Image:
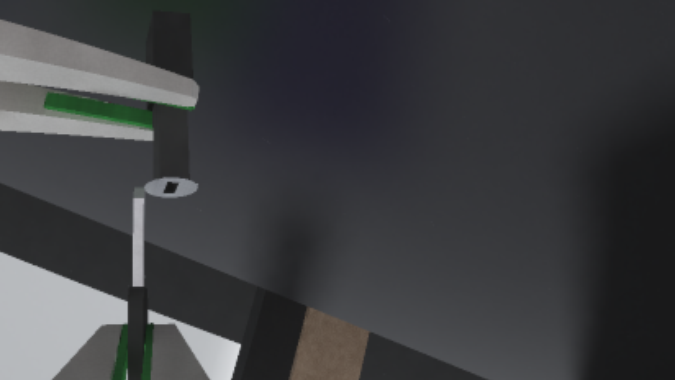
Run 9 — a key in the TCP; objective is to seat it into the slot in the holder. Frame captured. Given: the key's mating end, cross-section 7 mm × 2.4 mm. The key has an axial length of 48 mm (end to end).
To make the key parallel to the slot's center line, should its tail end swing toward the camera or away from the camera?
toward
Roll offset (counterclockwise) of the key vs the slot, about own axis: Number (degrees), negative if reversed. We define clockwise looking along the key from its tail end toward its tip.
9
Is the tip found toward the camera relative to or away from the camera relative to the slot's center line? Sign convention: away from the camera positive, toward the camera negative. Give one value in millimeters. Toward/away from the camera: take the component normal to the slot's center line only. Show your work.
Tip at [139, 188], slot at [171, 187]
Gap along the axis ≈ 0.4 mm
Pushed straight in, it lands at [139, 186]
Its miss has a component of 1.4 px toward the camera
Scale that way ≈ 1.53 px/mm
Offset = 1.4 / 1.53 = 0.9 mm
So: -0.9
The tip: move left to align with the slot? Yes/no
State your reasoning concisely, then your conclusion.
Tip at [139, 188], slot at [171, 187]
Gap along the axis ≈ 0.4 mm
Pushed straight in, it lands at [139, 186]
Its miss has a component of 31.4 px left
Scale that way ≈ 4.15 px/mm
Offset = 31.4 / 4.15 = 7.6 mm
So: no
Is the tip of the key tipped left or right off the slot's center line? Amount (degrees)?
1° right
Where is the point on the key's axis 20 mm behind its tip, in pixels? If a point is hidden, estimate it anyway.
[138, 271]
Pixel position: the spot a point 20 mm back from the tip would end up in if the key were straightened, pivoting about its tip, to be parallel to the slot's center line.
[139, 269]
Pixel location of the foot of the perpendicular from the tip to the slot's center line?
[171, 189]
